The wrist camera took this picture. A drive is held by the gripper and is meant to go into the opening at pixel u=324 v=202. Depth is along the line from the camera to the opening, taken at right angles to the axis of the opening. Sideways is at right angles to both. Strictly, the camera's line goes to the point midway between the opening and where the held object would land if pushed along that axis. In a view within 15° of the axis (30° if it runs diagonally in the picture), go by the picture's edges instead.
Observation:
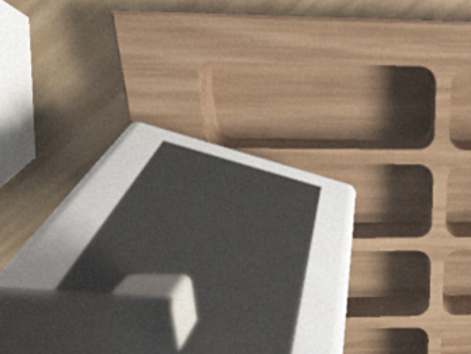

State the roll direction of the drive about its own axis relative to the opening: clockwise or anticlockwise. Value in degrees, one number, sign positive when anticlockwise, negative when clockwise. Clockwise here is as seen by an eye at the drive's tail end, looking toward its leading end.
-19
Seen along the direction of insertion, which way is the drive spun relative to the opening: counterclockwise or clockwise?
It's spun clockwise.
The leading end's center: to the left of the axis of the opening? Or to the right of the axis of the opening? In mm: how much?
18.2 mm left
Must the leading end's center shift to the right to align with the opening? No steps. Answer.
yes
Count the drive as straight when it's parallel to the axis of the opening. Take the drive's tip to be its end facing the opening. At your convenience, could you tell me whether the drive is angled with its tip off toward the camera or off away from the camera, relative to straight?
Toward
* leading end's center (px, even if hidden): [243, 183]
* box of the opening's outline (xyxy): [207, 162, 433, 239]
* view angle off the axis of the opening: 18°
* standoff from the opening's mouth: 3.5 mm
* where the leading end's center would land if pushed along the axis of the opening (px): [246, 179]
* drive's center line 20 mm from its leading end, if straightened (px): [221, 212]
